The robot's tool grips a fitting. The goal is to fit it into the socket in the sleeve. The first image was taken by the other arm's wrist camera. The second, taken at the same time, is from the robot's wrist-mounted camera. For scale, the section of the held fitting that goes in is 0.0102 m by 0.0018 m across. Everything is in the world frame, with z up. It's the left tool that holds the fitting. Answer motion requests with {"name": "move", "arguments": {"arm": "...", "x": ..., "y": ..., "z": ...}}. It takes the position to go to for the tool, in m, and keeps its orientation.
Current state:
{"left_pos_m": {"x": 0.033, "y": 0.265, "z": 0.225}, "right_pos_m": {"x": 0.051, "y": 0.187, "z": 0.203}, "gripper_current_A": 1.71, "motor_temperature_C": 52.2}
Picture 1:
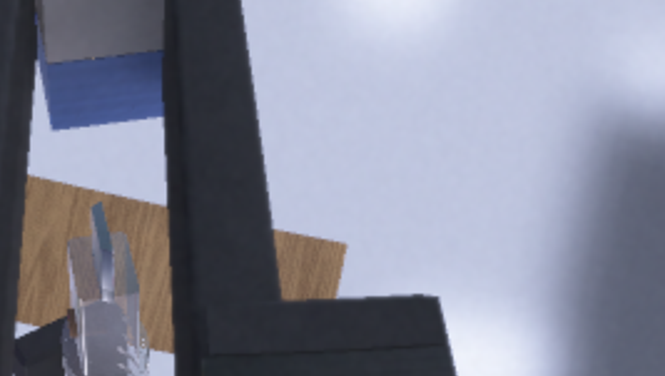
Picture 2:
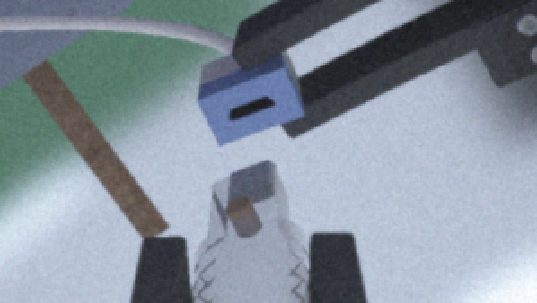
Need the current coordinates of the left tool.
{"x": 0.033, "y": 0.265, "z": 0.225}
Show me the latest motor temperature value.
52.2 C
